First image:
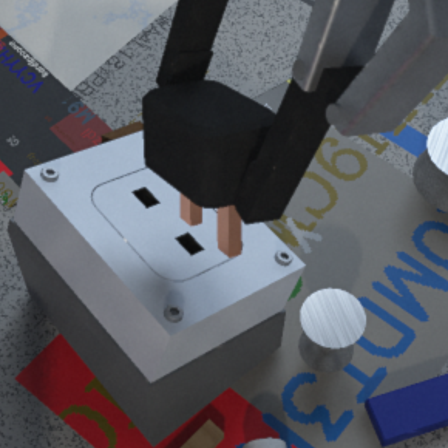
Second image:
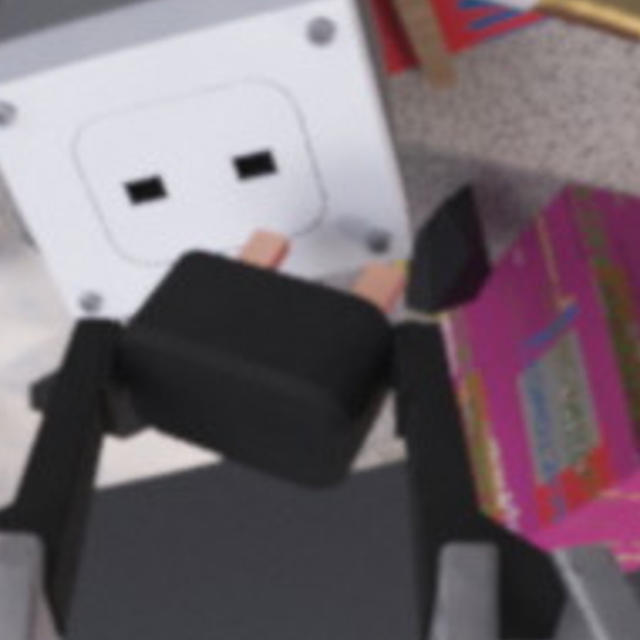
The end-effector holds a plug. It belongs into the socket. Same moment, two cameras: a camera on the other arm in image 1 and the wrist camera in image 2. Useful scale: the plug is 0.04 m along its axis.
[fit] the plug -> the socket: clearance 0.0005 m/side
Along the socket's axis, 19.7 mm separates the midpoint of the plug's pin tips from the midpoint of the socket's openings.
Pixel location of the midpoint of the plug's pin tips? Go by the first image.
[209, 236]
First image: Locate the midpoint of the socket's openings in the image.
[167, 220]
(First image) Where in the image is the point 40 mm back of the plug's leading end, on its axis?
[208, 102]
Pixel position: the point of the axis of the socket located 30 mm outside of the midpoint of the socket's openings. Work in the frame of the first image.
[193, 149]
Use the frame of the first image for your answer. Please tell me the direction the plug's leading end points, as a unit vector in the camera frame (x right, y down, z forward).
[0.00, 0.91, 0.41]
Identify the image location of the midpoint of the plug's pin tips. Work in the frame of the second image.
[330, 254]
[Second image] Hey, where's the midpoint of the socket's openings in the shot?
[199, 178]
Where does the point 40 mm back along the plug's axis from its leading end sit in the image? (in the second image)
[225, 417]
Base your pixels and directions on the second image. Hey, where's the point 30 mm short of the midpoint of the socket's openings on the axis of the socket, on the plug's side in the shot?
[182, 272]
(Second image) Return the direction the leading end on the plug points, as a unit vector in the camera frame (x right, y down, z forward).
[0.42, -0.64, 0.65]
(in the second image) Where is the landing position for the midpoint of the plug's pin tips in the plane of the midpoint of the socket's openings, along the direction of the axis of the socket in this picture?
[329, 194]
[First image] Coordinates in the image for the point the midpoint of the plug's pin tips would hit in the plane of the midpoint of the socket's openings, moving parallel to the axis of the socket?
[190, 282]
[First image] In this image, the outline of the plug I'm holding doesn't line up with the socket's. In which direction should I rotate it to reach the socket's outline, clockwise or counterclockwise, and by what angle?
Counterclockwise, 15°.
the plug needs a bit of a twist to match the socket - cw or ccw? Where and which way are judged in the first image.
ccw
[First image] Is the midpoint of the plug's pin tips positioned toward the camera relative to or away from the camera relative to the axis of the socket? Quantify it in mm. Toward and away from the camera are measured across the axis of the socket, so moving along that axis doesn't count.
toward, 21.2 mm
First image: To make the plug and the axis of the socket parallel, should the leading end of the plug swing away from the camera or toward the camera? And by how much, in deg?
away, 14 degrees
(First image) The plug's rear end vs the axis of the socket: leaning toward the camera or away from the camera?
away
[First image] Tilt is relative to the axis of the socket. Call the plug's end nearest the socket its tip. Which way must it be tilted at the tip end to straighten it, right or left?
left
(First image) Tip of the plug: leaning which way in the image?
Right
